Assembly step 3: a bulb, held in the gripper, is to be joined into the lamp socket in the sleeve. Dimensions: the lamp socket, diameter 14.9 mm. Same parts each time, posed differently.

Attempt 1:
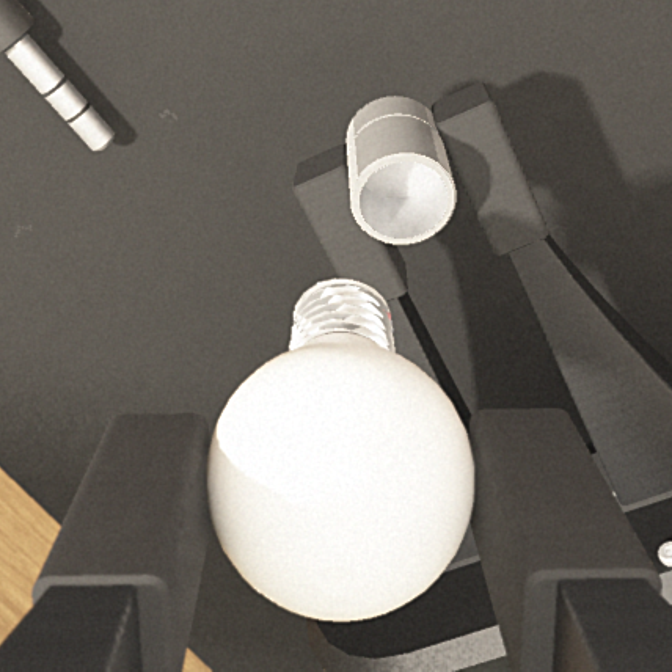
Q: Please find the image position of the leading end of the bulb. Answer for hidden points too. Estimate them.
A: x=342, y=318
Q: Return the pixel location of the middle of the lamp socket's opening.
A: x=403, y=201
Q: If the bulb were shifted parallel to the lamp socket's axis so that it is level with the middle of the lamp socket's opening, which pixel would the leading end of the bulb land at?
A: x=337, y=207

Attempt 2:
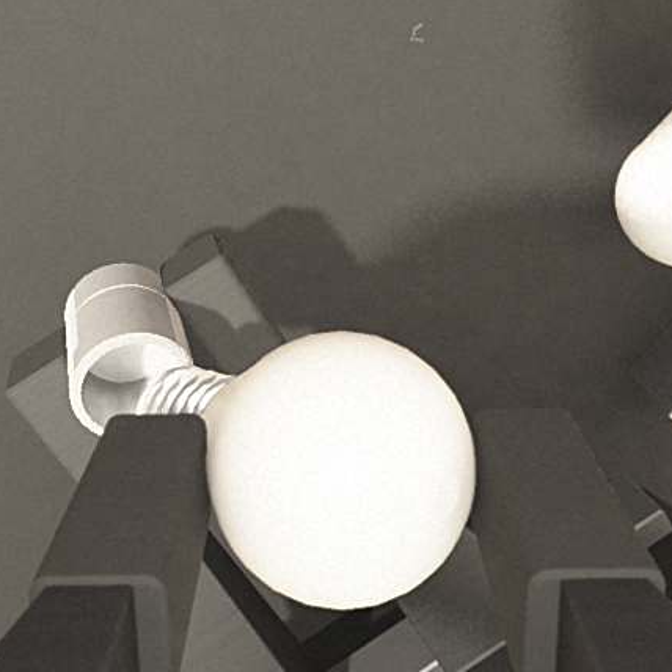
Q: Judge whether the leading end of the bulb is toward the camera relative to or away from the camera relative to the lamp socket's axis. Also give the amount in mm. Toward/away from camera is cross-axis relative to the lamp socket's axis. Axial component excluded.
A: Toward, 0.1 mm
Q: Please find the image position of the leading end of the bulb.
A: x=174, y=415
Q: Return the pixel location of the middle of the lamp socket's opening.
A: x=134, y=389
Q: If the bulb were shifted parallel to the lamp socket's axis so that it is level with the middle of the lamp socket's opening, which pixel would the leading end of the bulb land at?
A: x=166, y=381
